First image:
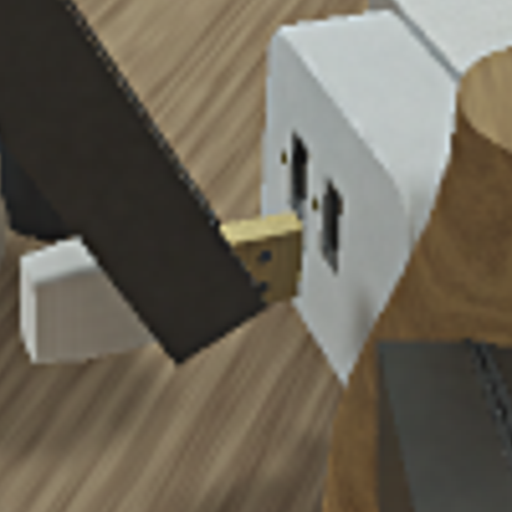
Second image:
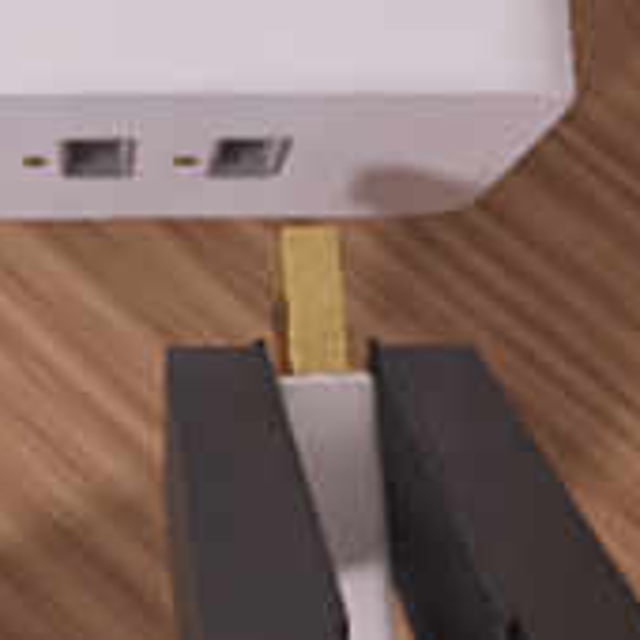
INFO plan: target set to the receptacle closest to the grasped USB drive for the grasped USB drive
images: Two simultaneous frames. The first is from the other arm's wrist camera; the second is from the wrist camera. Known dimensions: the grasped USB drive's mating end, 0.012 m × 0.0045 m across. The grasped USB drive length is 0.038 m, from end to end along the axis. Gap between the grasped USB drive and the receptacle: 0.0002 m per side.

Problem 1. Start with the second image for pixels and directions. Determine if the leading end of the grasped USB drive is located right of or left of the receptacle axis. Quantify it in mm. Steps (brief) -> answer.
Tip at [301, 241], receptacle at [247, 158]
Gap along the axis ≈ 6.9 mm
Pushed straight in, it lands at [298, 159]
Its miss has a component of 50.2 px right
Scale that way ≈ 12.14 px/mm
Offset = 50.2 / 12.14 = 4.1 mm
Final answer: Right, 4.1 mm
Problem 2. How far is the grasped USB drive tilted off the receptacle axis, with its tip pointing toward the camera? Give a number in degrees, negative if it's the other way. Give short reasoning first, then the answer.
If it were straight, the grasped USB drive would be seen about 79° from end-on
It's seen about 78° from end-on
Its tail end leans 79 - 78 = 1° toward the camera, so its tip points away from the camera
Final answer: -1
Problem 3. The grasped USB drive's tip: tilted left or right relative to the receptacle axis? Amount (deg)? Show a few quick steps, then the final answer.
Tip at [301, 241]
20 mm back along its center line: [321, 489]
If it were straight, that would be at [310, 490]
The difference has a component of 10.5 px right
At about 12.79 px/mm, that's 10.5 / 12.79 = 0.8 mm
Its tail end leans asin(0.8 / 20) = 2° that way, so its tip points left
Final answer: Left, 2°
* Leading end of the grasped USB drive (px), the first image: [296, 254]
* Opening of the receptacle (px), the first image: [331, 225]
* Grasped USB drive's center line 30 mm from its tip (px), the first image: [86, 298]
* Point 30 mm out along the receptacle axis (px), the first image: [125, 266]
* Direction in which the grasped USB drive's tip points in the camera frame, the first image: [0.91, -0.17, 0.37]
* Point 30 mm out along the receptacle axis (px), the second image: [258, 530]
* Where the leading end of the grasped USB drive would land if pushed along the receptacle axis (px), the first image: [342, 244]
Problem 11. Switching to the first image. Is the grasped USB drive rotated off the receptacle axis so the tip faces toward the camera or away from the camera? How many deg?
Away, 3°
